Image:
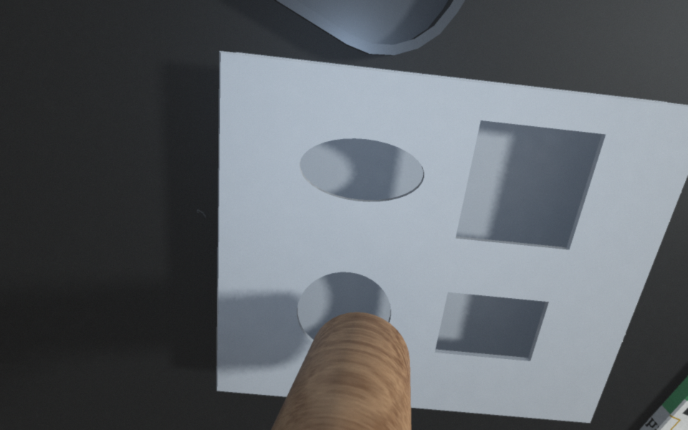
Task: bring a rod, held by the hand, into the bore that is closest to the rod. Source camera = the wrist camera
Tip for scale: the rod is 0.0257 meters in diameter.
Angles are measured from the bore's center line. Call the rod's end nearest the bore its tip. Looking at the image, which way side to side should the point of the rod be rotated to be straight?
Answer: Left

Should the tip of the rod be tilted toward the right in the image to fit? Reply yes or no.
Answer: no

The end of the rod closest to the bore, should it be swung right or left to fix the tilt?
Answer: It should be swung left.

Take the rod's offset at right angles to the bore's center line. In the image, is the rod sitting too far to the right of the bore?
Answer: Yes

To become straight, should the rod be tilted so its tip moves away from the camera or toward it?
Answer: It should be tilted so its tip moves toward the camera.

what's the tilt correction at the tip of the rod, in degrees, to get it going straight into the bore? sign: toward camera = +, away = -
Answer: +11°
